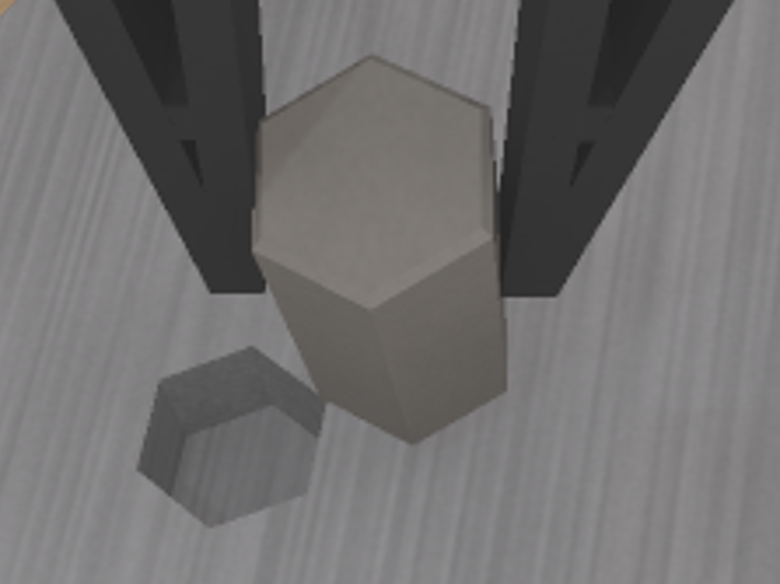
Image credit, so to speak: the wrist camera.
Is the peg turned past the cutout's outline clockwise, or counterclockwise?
counterclockwise

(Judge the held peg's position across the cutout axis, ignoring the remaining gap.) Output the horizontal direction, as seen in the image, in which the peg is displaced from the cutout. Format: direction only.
right

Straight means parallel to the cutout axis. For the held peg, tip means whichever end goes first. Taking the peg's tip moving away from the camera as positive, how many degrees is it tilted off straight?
7.9°

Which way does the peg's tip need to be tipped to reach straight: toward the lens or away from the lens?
Toward the lens, by 7.9°.

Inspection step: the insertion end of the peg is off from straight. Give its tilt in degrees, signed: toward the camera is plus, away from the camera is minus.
-7.9°

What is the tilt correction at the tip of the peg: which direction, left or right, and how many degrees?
Left, 3.0°

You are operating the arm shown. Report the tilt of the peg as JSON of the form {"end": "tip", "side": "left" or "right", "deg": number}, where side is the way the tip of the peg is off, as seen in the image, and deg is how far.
{"end": "tip", "side": "right", "deg": 3.0}

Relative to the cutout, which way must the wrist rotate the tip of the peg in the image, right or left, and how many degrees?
Left, 3.0 degrees
